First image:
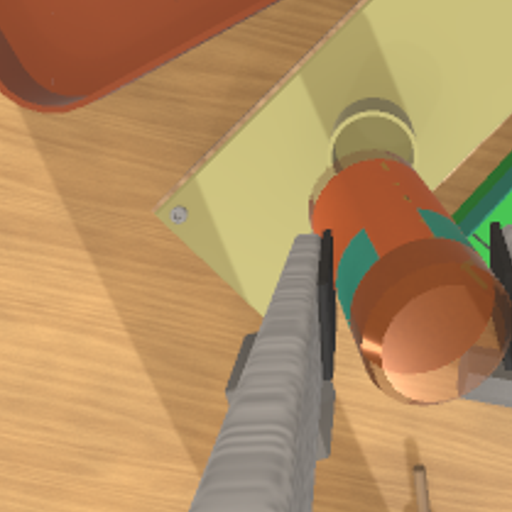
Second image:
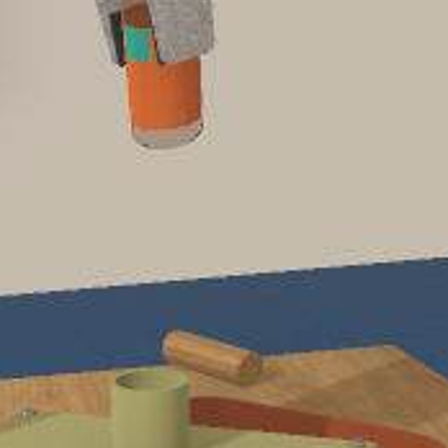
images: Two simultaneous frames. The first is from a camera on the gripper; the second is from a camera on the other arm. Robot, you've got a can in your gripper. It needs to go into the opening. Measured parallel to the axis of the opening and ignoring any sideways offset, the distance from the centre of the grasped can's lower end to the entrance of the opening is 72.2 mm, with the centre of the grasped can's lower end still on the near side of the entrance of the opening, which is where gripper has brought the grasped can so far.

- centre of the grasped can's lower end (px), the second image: (167, 138)
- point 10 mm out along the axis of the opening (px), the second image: (149, 348)
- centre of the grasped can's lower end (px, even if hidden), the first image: (364, 199)
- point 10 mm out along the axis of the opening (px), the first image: (373, 164)
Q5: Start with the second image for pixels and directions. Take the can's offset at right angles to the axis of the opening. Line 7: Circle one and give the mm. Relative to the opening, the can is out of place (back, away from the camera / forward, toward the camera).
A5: Back, away from the camera, 4.8 mm
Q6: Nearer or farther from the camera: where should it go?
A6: nearer
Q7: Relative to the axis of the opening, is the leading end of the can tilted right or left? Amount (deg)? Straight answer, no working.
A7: 2.8 degrees right
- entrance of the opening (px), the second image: (149, 379)
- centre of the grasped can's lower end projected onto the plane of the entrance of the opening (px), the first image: (367, 125)
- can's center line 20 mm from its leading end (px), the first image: (394, 254)
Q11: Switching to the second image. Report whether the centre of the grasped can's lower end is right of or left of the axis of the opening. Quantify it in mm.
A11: 6.8 mm right
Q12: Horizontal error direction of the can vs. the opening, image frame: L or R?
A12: R
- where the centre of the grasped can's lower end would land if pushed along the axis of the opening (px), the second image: (171, 374)
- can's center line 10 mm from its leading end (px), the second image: (165, 104)
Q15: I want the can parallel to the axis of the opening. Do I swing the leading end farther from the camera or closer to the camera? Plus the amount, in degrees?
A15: 16.9 degrees closer
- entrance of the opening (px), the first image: (373, 156)
